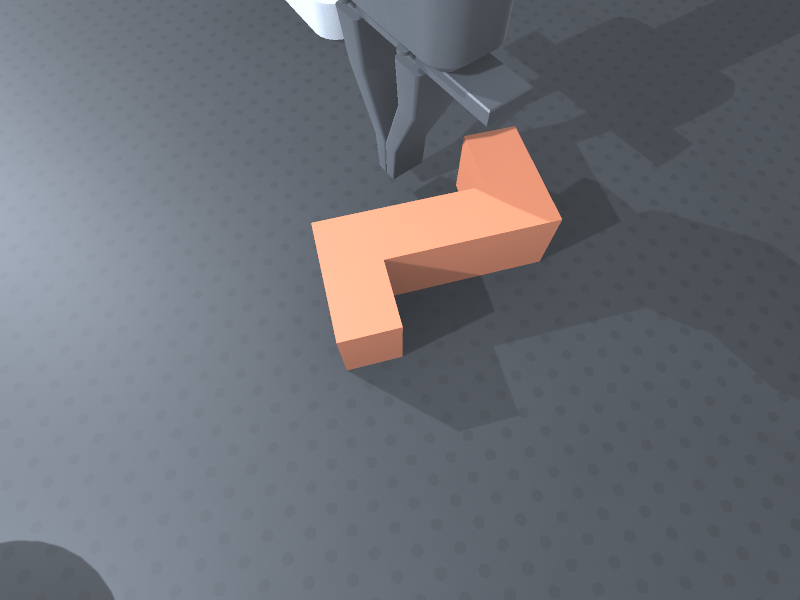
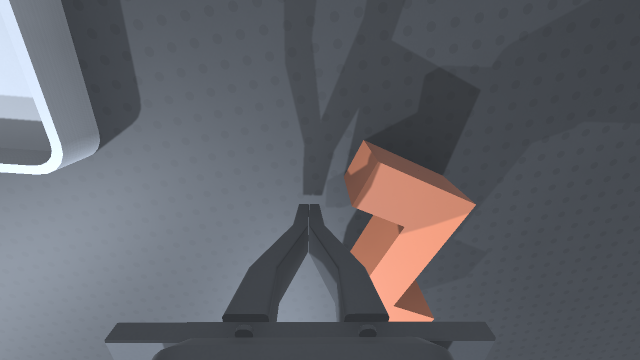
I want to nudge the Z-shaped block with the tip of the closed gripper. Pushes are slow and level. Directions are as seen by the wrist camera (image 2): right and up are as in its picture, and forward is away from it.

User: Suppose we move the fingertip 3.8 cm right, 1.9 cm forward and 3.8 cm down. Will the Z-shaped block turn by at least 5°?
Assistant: Yes

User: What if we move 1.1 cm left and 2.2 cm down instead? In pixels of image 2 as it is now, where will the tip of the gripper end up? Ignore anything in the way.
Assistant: [288, 257]

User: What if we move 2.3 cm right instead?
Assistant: [348, 217]
